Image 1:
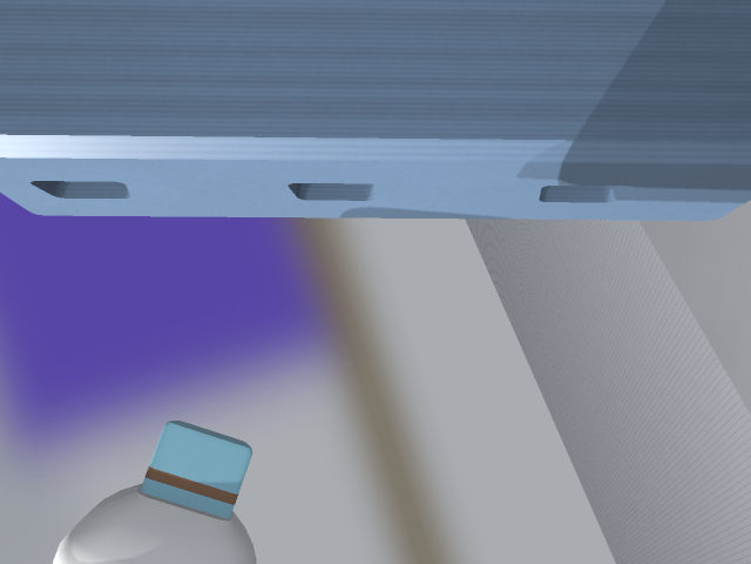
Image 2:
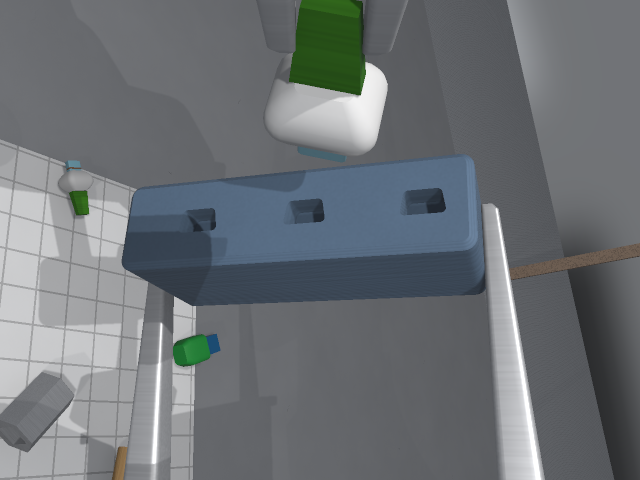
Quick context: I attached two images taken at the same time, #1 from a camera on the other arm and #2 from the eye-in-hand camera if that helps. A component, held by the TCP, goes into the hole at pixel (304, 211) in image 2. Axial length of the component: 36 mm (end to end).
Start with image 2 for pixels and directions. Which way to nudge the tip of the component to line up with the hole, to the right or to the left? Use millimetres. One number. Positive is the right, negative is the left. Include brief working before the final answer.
Tip at [324, 147], hole at [304, 211]
Gap along the axis ≈ 25.4 mm
Pushed straight in, it lands at [357, 202]
Its miss has a component of 53.4 px to the right
Scale that way ≈ 4.32 px/mm
Offset = 53.4 / 4.32 = 12.4 mm
Answer: -12.4
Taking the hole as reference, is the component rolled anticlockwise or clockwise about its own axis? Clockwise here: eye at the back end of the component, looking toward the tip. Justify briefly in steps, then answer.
Across its tip, its midline runs from [301, 142] to [346, 151]
Matched to the hole, that would run from [301, 146] to [346, 148]
So it's rolled about 10° clockwise
Answer: Clockwise
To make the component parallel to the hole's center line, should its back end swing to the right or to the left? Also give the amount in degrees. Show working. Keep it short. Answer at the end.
Tip at [324, 147]
30 mm back along its center line: [329, 36]
If it were straight, that would be at [263, 46]
The difference has a component of 63.6 px to the right
At about 6.75 px/mm, that's 63.6 / 6.75 = 9.4 mm
Its back end leans asin(9.4 / 30) = 18° that way, so its tip points to the left
Answer: Left, 18°
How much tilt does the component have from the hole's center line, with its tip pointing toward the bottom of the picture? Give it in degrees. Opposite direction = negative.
1
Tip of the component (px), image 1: [211, 433]
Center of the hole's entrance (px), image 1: [335, 192]
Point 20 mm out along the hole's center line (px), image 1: [332, 379]
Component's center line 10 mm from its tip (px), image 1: [176, 530]
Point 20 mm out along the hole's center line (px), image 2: [272, 171]
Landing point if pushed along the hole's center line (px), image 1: [222, 194]
